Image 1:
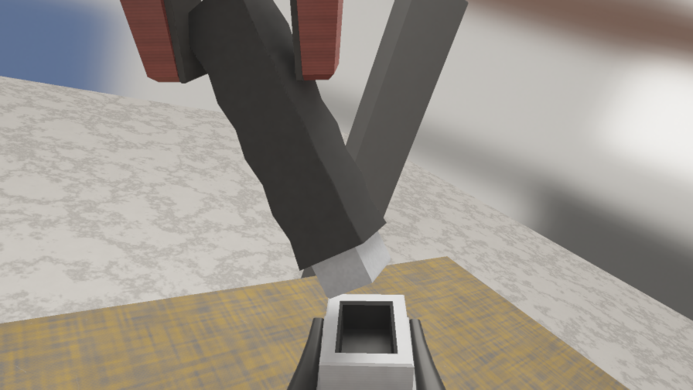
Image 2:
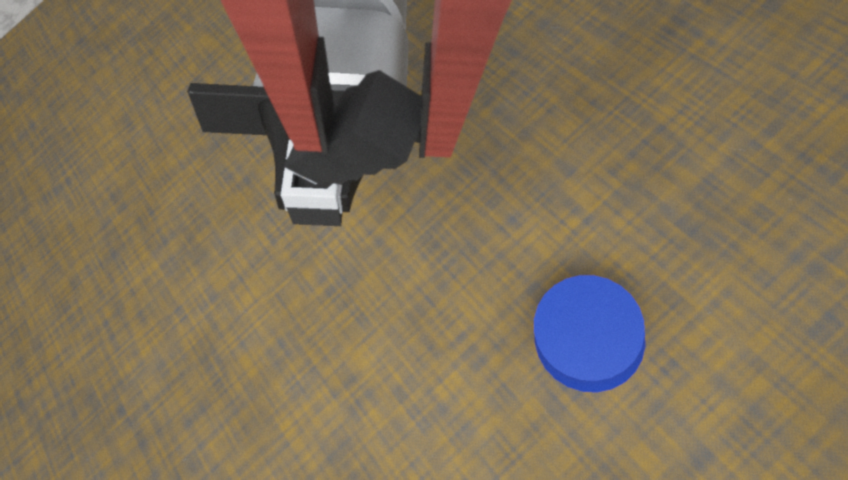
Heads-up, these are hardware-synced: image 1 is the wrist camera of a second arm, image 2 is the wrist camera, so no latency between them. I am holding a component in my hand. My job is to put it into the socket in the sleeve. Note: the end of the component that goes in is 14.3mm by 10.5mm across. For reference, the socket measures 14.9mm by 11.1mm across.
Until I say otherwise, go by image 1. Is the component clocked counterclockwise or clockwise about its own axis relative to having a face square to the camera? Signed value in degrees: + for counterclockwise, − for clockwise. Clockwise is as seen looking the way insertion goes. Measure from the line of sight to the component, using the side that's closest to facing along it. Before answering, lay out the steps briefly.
Across its leading end, its midline runs from (342, 286) to (382, 270)
Square to the camera, that would run from (340, 289) to (382, 267)
So it's rolled about 27° clockwise
So: -27
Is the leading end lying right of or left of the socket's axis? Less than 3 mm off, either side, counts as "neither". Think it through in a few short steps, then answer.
Leading end at (361, 278), socket at (366, 324)
Gap along the axis ≈ 10.3 mm
Pushed straight in, it lands at (362, 317)
Its miss has a component of 4.2 px left
Scale that way ≈ 4.59 px/mm
Offset = 4.2 / 4.59 = 0.9 mm
So: neither
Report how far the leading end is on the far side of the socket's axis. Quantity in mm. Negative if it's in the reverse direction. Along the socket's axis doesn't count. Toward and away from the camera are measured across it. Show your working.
Image 1: leading end at (361, 278), socket at (366, 324)
Image 2: leading end at (309, 157), socket at (311, 167)
Let g be the gap along the axis, d the offset away from image 1's camera, and s the offset to the right in image 1
s ≈ -0.9 mm
In image 1 it looks 9.3 mm out along the axis: 0.75 g + 0.66 d = 9.3
In image 2 it looks 3.4 mm out along the axis: 0.53 g - 0.8 d + 0.26 s = 3.4
Solving: g = 10.4 mm, d = 2.3 mm
So: +2.3
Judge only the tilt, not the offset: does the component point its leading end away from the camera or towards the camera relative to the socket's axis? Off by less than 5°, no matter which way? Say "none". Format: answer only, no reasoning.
Towards
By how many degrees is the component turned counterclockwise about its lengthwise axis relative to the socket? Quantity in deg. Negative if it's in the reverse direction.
-15
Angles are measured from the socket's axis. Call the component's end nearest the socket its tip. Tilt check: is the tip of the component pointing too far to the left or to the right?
right
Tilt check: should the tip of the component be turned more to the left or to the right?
left
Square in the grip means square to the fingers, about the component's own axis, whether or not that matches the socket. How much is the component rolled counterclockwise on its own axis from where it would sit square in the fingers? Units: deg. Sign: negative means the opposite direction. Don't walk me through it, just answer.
-20
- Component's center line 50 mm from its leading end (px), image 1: (257, 66)
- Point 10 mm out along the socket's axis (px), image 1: (366, 286)
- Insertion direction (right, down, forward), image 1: [0.02, 0.92, 0.39]
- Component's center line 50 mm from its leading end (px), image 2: (369, 128)
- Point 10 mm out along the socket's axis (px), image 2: (307, 151)
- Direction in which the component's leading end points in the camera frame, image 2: [-0.48, 0.01, 0.88]
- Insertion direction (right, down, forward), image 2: [-0.05, 0.40, 0.91]
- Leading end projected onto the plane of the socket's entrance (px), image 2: (313, 173)
